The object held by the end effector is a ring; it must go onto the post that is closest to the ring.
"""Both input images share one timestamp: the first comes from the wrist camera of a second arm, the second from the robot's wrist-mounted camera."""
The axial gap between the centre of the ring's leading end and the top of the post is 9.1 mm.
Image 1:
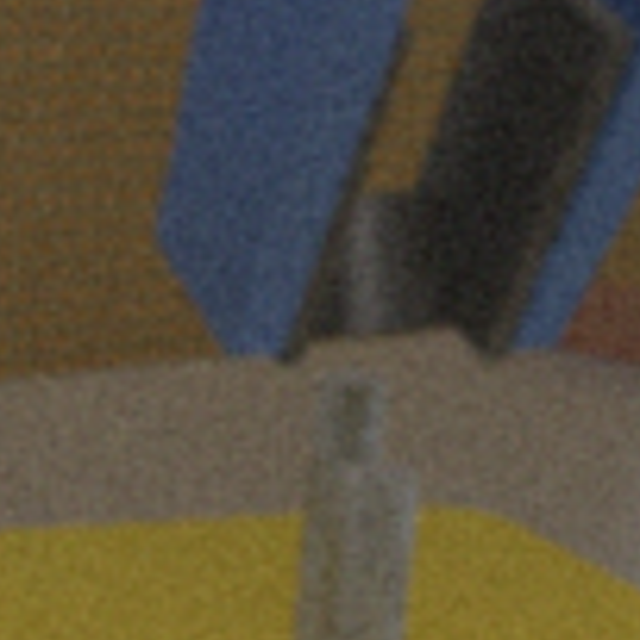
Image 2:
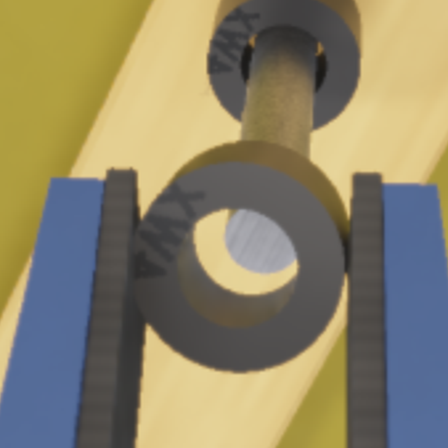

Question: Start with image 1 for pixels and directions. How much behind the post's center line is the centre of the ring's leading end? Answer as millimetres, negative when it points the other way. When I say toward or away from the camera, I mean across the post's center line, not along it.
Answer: 4
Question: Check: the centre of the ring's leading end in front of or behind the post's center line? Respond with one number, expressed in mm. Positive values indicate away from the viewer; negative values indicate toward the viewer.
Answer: 4
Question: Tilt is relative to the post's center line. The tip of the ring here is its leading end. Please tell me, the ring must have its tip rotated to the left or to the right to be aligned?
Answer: To the left.
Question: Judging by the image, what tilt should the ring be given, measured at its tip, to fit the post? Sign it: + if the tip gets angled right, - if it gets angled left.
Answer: -9°
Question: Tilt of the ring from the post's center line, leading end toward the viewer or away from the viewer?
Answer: Toward
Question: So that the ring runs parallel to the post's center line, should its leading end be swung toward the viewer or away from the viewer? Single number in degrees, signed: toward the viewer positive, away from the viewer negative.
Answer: -12
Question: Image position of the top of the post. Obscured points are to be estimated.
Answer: (378, 472)
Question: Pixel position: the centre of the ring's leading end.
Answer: (353, 337)
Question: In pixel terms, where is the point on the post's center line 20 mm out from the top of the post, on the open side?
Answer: (404, 198)
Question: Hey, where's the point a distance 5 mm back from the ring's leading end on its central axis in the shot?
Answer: (348, 269)
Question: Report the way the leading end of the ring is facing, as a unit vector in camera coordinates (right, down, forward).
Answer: [0.09, 0.99, 0.09]
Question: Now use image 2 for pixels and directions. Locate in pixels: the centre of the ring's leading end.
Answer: (251, 239)
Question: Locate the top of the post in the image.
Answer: (263, 238)
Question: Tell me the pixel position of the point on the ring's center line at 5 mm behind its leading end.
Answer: (244, 253)
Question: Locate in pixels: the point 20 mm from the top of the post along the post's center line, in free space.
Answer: (248, 371)
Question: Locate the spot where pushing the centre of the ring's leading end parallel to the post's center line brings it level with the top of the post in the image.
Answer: (258, 185)
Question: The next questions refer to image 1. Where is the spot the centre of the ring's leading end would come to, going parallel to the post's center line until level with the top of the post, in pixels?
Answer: (342, 457)
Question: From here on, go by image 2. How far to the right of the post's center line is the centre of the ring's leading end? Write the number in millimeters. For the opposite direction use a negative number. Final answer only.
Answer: -1
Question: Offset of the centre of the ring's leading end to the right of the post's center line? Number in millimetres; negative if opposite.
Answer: -1
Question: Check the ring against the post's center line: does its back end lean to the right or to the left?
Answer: Left
